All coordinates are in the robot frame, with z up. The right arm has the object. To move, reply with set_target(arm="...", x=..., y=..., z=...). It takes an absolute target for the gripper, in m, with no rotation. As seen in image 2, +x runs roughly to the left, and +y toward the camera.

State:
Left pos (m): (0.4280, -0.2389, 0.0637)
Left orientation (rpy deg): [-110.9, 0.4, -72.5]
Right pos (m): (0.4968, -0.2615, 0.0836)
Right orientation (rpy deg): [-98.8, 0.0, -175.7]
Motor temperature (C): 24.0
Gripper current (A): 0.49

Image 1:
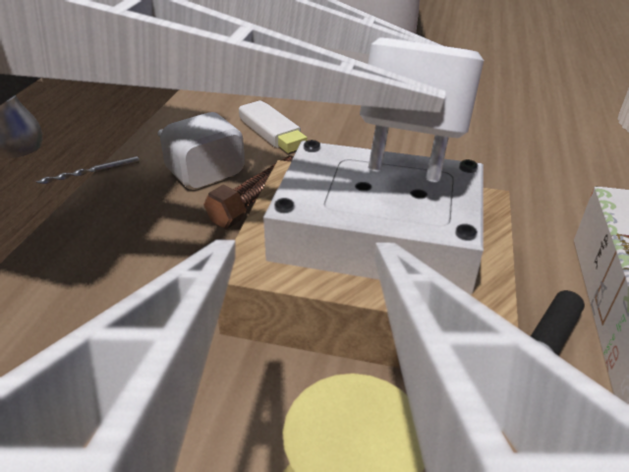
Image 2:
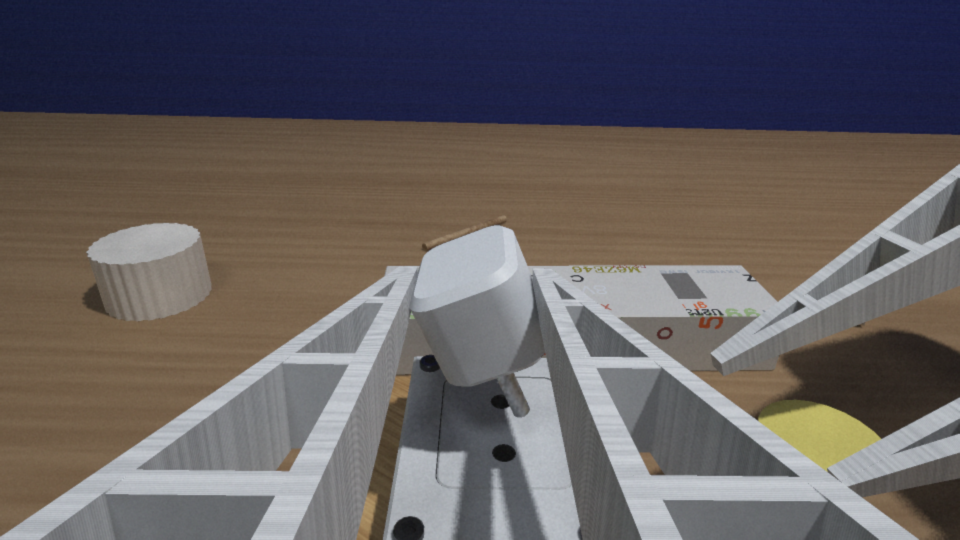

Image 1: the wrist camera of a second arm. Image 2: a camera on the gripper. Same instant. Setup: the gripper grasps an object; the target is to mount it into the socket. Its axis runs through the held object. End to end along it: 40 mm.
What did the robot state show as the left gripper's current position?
(0.4280, -0.2389, 0.0637)

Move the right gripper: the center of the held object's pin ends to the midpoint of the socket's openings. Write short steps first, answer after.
Now at (0.4968, -0.2615, 0.0836)
Move by (0.0041, 0.0040, -0.0094)
x: 0.4968 + 0.0041 = 0.5009
y: -0.2615 + 0.0040 = -0.2575
z: 0.0836 - 0.0094 = 0.0742
Answer: set_target(arm="right", x=0.5009, y=-0.2575, z=0.0742)

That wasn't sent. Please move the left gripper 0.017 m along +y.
set_target(arm="left", x=0.4280, y=-0.2219, z=0.0637)
